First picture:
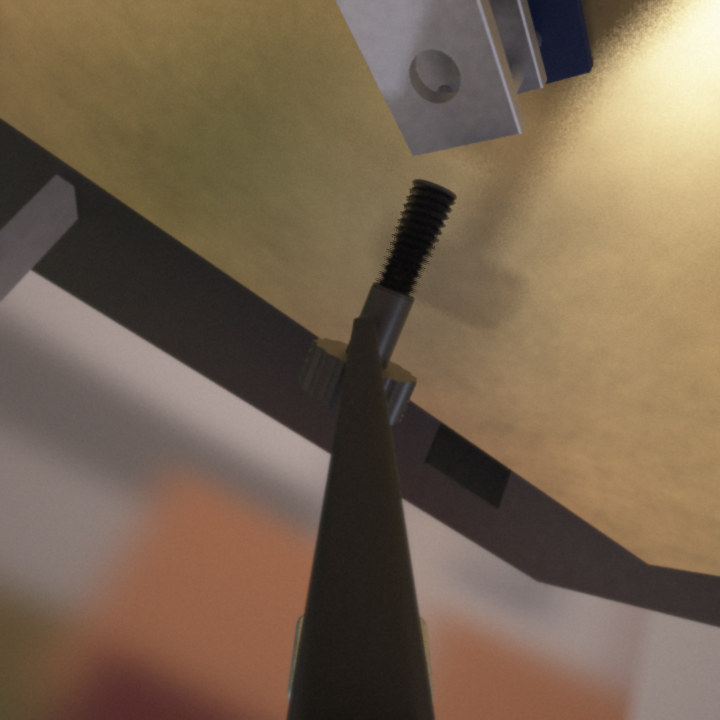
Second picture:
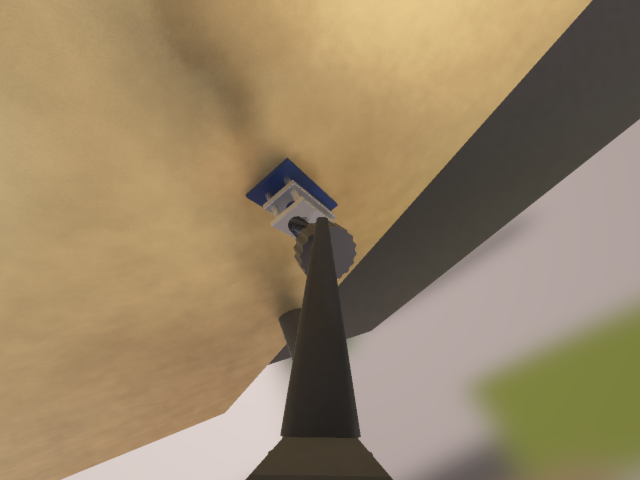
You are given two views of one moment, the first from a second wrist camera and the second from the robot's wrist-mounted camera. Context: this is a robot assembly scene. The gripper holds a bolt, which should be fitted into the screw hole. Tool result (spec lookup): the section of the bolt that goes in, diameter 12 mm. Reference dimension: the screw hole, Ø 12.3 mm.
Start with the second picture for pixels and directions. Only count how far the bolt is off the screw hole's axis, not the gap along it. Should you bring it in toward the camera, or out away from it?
Out away from it
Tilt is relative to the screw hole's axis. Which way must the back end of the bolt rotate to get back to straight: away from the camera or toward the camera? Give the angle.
Away from the camera, 34°
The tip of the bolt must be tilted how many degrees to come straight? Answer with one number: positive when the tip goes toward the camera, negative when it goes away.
+34°
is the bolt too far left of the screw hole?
yes
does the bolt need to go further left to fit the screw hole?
no
